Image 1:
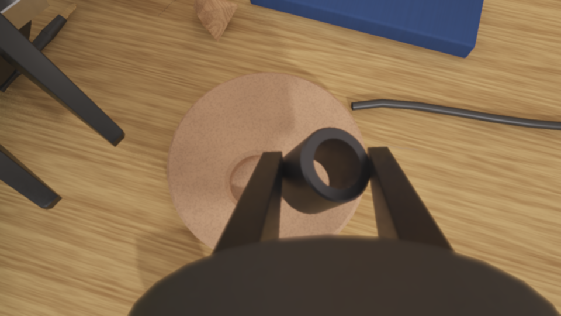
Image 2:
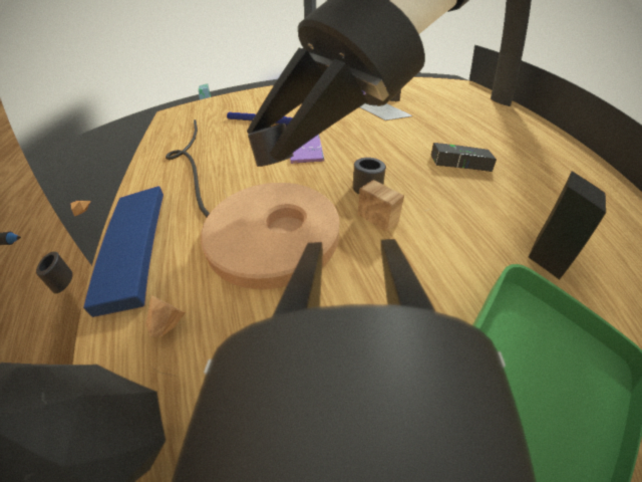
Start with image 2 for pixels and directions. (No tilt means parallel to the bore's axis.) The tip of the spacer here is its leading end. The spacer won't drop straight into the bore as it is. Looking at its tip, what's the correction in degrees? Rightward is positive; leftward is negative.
-9°
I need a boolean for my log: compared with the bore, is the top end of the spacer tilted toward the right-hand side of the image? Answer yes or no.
no
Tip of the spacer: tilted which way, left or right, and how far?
9° to the right
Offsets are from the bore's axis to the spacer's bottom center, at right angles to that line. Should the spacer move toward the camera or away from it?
toward
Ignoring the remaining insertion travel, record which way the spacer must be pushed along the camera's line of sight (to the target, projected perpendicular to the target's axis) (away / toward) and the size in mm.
Toward, 23.7 mm
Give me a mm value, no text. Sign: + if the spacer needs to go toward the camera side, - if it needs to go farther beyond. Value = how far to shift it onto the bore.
23.7
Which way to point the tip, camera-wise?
Away from the camera.
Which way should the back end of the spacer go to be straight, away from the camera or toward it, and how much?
Toward the camera, 20 degrees.
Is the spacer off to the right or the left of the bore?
It's off to the left.
